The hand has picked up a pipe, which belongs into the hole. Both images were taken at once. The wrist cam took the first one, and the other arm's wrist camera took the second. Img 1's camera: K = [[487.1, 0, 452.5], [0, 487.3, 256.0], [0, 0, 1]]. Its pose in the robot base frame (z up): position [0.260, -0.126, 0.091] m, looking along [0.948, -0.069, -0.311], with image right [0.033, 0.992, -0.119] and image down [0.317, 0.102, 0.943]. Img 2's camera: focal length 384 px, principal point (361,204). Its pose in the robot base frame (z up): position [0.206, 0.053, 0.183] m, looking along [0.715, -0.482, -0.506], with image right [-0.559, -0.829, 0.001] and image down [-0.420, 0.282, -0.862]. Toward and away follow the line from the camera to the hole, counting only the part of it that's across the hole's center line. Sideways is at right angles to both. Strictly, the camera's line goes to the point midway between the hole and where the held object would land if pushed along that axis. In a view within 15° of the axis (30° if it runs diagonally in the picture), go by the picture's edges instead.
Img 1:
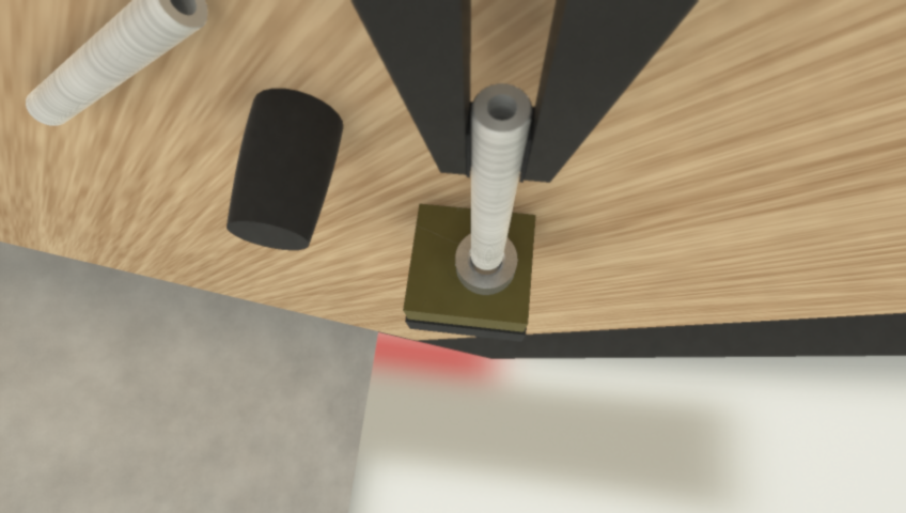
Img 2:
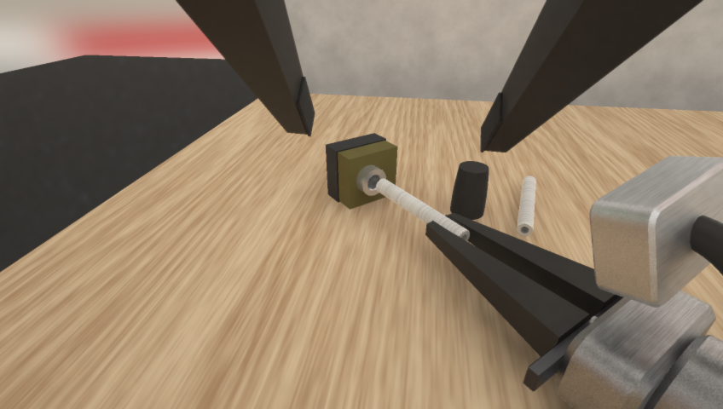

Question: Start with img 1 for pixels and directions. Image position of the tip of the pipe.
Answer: (486,254)
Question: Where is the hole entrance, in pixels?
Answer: (486,258)
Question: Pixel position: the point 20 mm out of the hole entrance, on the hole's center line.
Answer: (488,241)
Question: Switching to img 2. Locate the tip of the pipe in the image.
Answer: (381,185)
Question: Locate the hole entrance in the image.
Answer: (374,182)
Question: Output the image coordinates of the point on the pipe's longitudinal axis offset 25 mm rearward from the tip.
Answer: (400,197)
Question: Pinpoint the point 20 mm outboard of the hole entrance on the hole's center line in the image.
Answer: (388,191)
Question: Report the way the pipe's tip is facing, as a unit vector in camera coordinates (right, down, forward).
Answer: [-0.56, -0.42, 0.71]
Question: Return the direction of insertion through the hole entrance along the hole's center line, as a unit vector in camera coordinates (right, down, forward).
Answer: [-0.56, -0.42, 0.72]
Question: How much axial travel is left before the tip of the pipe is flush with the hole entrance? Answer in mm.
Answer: 10.6 mm
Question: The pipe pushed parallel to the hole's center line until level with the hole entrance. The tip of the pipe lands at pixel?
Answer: (374,180)
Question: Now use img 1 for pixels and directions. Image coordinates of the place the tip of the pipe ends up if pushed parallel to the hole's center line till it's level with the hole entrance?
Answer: (486,262)
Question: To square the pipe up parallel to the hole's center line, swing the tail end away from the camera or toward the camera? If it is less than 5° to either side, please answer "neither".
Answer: neither
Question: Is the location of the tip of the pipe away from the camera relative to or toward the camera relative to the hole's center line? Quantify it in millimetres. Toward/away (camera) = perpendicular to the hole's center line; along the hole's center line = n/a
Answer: toward, 1.9 mm
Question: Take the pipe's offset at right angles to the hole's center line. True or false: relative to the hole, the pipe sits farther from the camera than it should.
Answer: False
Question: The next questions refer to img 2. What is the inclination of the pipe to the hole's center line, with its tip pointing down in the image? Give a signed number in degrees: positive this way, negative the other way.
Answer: -0.1
